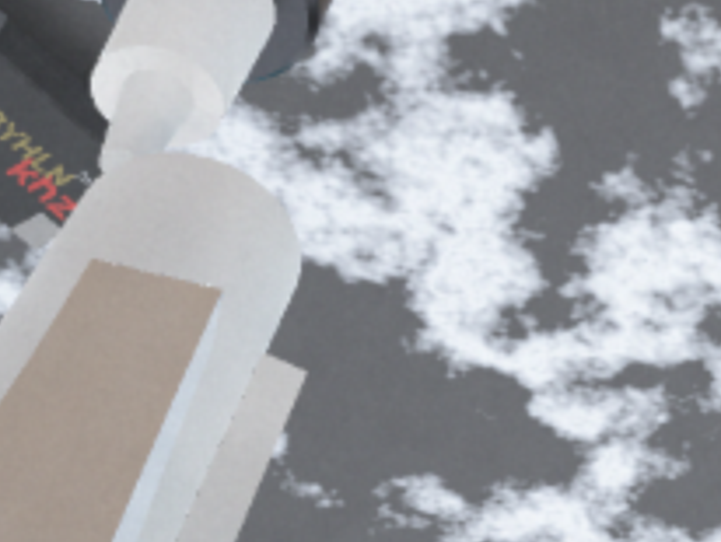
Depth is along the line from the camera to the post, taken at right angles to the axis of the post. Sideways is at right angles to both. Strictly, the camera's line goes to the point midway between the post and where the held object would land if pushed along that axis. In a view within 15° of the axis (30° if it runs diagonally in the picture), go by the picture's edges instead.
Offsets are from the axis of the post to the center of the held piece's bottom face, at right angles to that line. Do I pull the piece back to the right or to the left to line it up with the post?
left

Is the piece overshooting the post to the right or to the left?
right

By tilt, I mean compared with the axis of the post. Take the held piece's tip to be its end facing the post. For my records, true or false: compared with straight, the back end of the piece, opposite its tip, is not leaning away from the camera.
True

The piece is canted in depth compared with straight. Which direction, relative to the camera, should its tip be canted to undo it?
Toward the camera
